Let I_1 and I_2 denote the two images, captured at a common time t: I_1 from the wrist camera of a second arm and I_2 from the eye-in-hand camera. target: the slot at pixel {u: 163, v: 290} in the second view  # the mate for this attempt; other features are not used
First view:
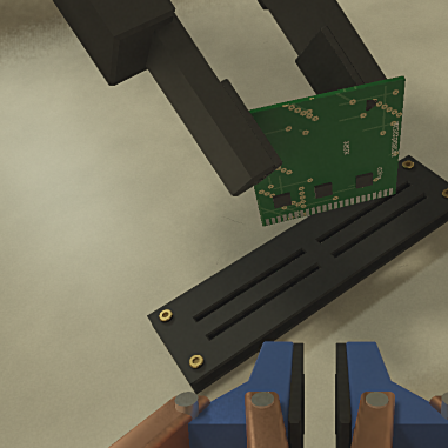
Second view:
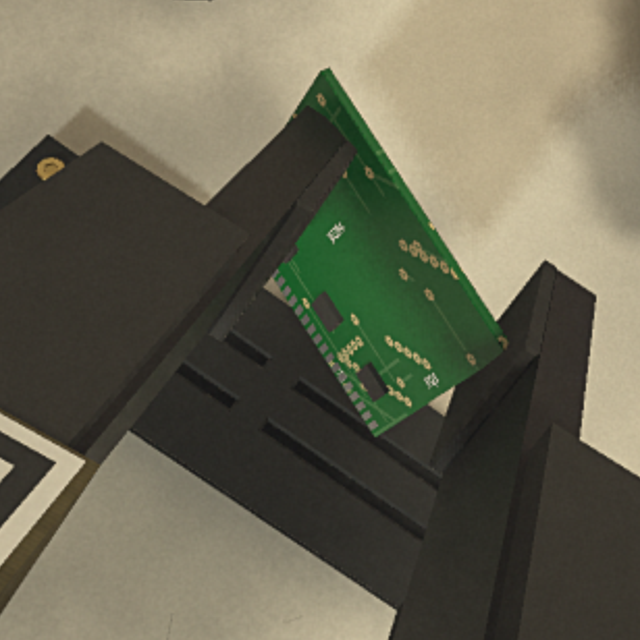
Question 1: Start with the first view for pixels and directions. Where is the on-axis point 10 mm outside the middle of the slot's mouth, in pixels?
(380, 206)
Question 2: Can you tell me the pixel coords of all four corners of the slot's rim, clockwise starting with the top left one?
(331, 253), (424, 193), (427, 196), (335, 257)
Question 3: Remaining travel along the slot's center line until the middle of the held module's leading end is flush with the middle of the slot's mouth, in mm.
29.5 mm
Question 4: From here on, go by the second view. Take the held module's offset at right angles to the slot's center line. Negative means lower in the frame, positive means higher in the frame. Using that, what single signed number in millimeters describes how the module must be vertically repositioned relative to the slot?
+10.0 mm
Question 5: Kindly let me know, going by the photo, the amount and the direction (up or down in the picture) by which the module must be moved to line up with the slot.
Up, 10.0 mm
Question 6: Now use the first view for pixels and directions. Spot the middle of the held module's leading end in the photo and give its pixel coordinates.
(329, 208)
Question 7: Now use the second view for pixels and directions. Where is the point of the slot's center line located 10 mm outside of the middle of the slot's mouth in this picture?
(166, 278)
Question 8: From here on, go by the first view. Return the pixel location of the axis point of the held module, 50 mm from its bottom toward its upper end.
(323, 105)
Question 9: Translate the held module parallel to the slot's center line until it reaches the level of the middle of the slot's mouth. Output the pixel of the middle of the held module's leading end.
(337, 261)
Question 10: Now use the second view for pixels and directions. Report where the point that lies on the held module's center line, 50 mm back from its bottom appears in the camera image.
(406, 218)
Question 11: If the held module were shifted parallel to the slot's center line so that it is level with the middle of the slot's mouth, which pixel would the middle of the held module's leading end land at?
(280, 351)
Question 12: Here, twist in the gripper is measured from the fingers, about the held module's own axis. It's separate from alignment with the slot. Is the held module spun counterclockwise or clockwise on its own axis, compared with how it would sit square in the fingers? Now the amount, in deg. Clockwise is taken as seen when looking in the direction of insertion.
clockwise, 26°
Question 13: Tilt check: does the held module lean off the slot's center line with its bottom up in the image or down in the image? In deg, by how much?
down, 6°
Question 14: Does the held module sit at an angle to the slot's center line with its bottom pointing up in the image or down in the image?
down
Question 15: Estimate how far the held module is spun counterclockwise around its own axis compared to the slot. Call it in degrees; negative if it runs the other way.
-22
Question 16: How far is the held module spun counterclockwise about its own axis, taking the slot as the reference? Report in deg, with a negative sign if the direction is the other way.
-22
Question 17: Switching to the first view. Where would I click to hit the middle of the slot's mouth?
(381, 224)
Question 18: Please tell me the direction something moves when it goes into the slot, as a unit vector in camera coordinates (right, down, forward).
[0.11, 0.71, 0.70]
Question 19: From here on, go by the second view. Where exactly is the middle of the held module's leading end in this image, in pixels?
(305, 321)
